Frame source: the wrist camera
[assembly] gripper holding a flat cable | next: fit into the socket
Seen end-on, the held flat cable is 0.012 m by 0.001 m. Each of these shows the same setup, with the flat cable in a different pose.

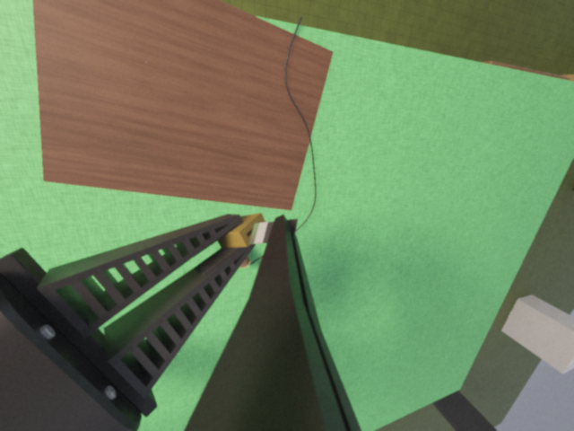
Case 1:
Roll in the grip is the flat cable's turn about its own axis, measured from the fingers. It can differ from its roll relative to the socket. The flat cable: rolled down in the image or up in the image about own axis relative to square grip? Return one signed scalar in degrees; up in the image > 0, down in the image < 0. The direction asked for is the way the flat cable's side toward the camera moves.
-24
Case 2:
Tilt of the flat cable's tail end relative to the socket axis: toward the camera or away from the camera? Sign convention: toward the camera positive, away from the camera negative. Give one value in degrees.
-1
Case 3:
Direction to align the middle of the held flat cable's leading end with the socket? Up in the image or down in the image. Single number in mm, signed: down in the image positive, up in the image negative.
-2.4
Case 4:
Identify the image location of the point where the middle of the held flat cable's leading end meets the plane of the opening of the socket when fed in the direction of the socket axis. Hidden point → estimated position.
x=248, y=234

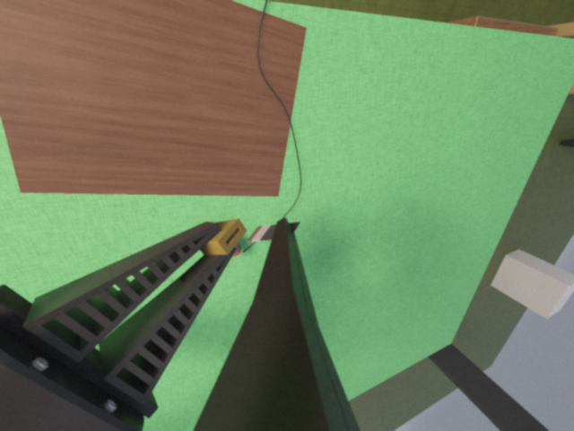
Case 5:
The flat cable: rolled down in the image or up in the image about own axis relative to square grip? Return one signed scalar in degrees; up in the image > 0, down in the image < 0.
0
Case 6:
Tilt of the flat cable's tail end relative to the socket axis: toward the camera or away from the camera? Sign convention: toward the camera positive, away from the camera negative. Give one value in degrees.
0
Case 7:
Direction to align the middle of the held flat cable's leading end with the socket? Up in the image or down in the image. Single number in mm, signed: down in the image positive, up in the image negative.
0.0
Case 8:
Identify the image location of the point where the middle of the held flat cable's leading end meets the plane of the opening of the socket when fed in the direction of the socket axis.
x=233, y=235

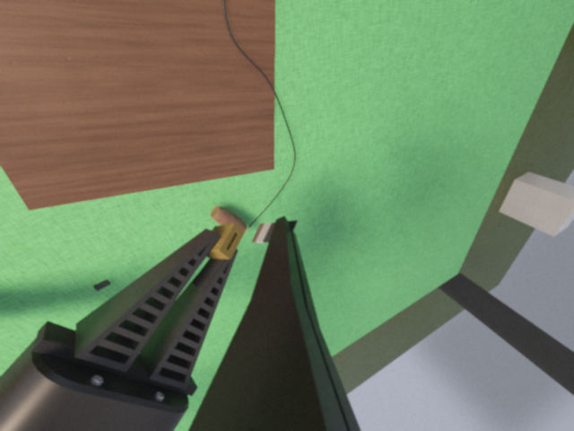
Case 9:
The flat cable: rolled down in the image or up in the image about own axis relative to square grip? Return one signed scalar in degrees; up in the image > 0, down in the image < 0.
-17
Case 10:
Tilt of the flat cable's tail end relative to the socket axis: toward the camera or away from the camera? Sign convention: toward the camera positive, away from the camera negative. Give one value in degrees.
6
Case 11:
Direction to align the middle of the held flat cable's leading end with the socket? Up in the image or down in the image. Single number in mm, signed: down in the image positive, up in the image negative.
3.6
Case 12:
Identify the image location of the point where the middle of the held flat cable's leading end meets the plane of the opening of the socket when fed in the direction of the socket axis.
x=228, y=235

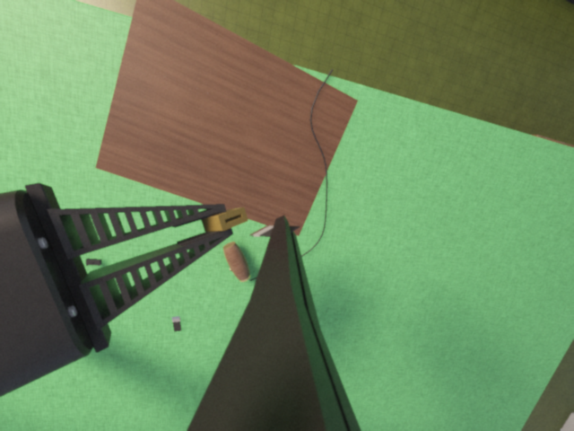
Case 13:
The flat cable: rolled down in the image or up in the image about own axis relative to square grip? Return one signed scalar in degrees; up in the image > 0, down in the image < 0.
16
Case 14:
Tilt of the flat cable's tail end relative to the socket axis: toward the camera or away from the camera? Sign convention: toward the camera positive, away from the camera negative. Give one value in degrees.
7
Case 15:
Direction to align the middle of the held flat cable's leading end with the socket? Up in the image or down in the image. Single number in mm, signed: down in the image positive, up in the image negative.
-8.7
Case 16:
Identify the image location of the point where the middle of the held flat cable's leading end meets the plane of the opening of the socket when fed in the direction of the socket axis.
x=230, y=232

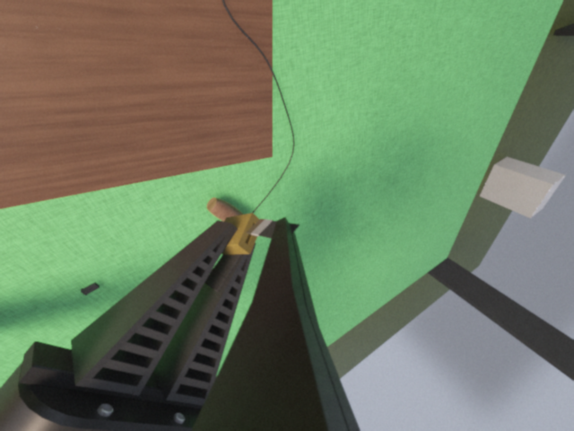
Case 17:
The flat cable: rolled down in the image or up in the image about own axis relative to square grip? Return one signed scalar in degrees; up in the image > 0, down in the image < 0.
1
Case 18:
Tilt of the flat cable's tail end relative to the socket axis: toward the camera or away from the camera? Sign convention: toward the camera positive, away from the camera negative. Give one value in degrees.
6
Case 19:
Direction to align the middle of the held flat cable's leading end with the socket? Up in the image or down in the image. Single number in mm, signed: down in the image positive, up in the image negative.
3.8
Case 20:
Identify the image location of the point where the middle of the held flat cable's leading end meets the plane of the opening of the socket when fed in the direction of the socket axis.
x=252, y=226

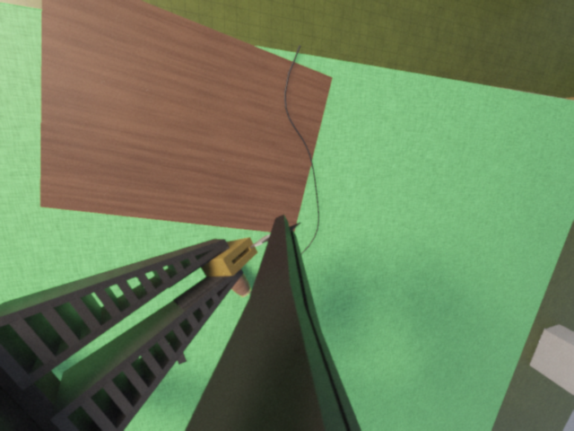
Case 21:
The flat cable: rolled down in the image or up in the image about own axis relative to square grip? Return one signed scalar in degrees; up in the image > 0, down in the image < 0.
16
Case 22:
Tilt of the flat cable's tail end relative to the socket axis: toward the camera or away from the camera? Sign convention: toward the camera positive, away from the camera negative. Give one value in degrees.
4
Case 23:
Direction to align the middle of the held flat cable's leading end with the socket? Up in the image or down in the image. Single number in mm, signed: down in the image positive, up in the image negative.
5.8
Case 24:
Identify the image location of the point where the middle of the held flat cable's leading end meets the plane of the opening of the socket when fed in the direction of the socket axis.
x=257, y=242
